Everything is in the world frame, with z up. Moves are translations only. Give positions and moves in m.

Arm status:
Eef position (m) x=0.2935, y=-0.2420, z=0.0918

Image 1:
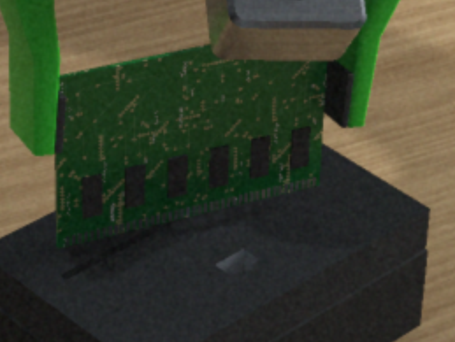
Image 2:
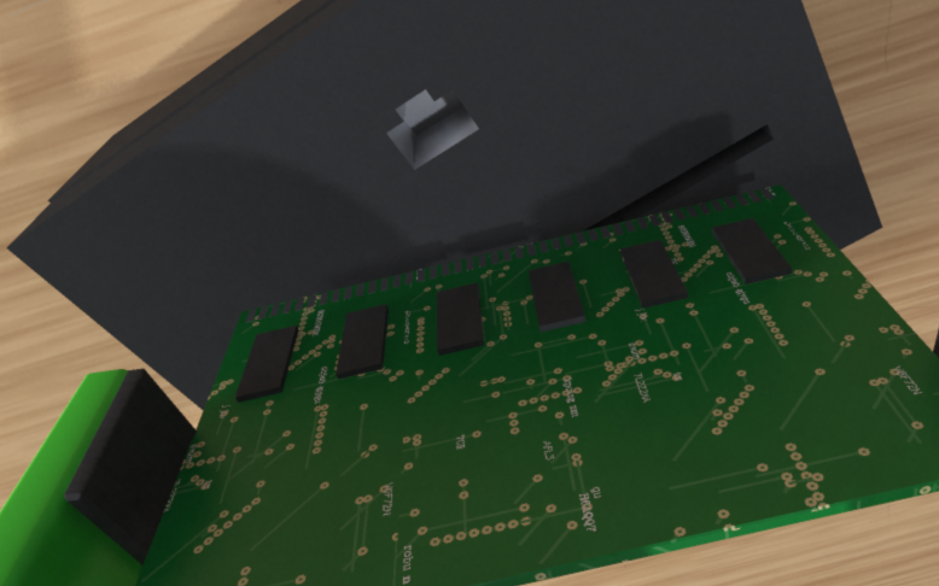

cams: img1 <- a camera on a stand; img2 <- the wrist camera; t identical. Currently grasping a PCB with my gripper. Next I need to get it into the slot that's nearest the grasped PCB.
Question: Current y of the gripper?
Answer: -0.2420 m
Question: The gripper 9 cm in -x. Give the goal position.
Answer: x=0.2035, y=-0.2420, z=0.0918
